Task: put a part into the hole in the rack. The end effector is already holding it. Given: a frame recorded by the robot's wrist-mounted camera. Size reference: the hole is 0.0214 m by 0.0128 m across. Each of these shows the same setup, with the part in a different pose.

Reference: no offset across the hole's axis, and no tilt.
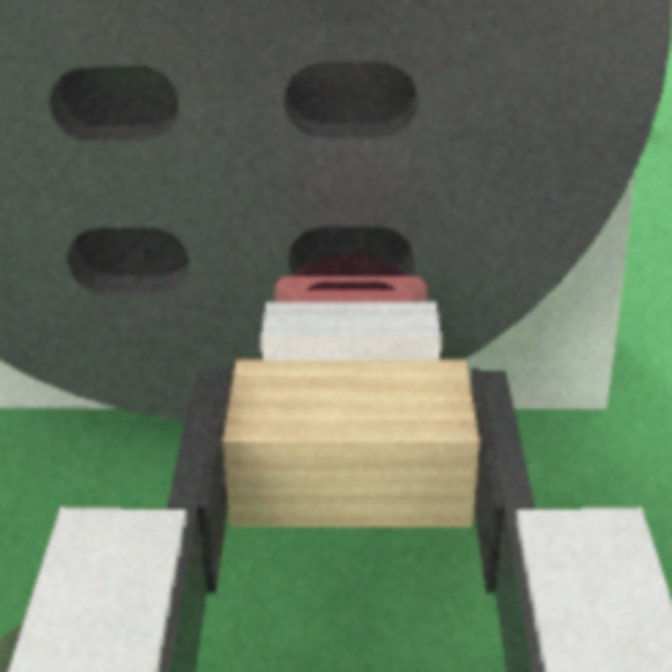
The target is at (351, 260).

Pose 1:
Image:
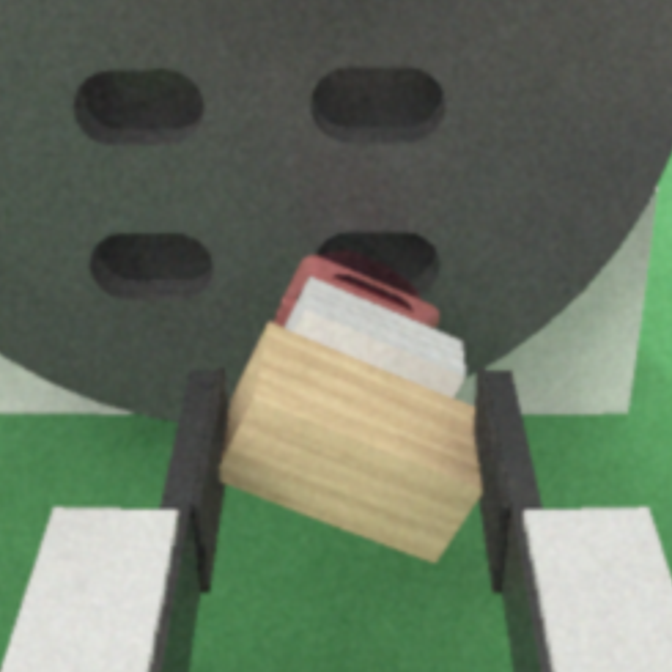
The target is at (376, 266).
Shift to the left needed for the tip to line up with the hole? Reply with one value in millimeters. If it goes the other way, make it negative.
-2.5
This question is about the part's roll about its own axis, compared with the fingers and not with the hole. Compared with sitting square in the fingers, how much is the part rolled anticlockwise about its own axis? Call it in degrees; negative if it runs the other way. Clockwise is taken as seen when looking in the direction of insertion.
-25
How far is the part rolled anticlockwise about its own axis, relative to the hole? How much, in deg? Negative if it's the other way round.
-25
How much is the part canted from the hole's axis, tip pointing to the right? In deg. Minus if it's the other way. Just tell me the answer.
2
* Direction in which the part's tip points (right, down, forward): [0.04, -0.49, 0.87]

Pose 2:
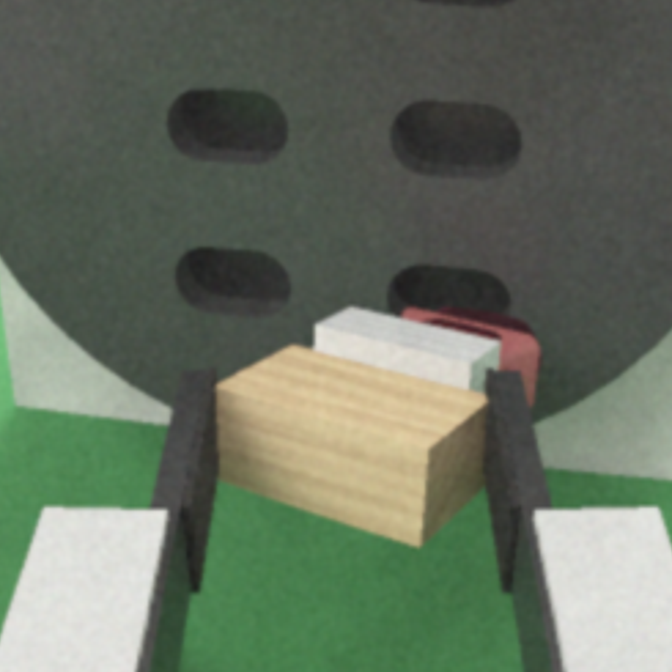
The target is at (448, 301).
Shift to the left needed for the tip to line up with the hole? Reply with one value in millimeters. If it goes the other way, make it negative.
10.0
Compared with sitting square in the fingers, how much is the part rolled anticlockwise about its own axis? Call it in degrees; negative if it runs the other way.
-3
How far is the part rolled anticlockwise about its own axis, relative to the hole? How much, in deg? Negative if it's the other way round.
0
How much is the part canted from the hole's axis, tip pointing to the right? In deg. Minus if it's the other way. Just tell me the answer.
20
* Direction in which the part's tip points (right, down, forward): [0.51, -0.27, 0.82]

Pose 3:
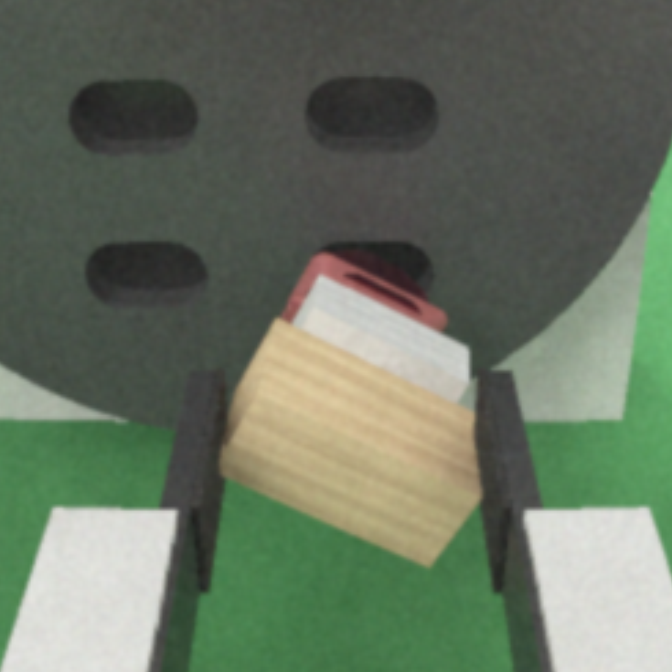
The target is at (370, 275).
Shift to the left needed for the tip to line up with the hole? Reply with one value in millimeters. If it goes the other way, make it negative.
0.2
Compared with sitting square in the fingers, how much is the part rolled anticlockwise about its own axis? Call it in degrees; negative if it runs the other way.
-27
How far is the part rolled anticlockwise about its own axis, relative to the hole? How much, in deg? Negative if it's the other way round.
-27
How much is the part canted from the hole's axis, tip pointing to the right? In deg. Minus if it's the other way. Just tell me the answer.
4
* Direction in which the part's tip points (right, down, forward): [0.07, -0.49, 0.87]

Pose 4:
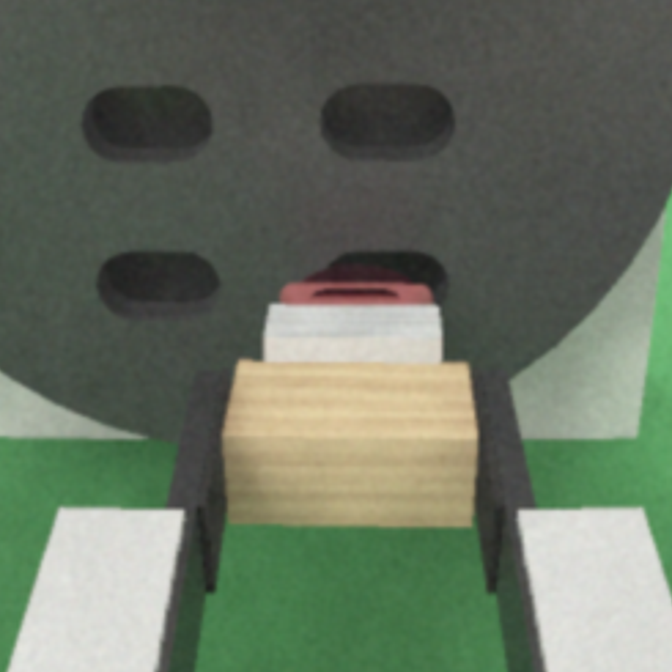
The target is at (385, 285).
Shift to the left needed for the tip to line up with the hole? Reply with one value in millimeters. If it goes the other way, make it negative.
-4.7
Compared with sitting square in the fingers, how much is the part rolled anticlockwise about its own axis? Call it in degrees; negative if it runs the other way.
0
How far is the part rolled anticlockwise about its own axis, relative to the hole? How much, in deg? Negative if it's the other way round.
0
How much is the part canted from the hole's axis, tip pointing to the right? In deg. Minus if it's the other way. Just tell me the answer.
1
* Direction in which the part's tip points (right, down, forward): [0.02, -0.46, 0.89]

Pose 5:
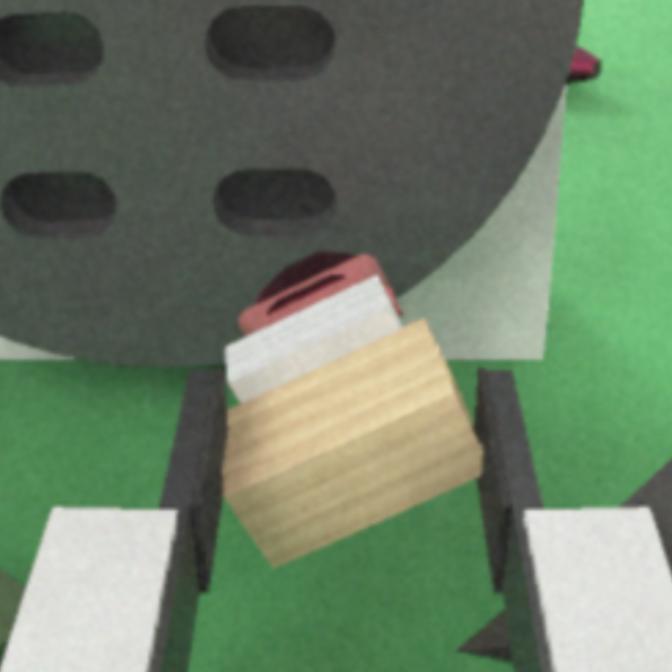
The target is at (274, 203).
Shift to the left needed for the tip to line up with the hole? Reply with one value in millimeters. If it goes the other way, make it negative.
7.2
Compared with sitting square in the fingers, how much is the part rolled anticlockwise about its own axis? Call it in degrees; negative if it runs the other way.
25
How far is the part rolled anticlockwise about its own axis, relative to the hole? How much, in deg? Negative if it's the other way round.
25
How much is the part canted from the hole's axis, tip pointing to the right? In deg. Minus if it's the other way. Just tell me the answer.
-8
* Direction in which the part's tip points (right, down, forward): [-0.14, -0.48, 0.87]

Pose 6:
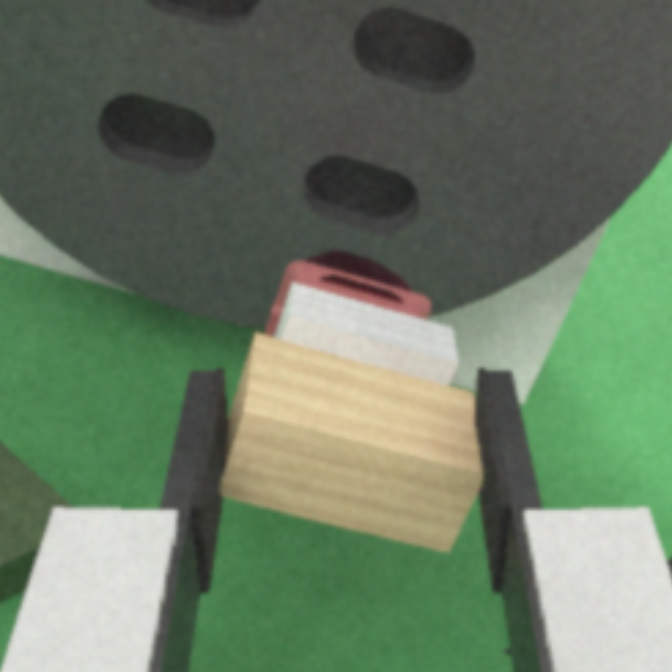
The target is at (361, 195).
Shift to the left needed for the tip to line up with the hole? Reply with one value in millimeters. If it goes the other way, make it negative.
-1.9
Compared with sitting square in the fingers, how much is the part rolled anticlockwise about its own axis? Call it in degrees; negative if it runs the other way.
-18
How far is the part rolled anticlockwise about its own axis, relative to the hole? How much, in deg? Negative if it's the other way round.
1
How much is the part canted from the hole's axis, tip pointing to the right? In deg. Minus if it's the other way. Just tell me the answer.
0
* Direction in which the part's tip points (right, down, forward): [0.00, -0.49, 0.87]
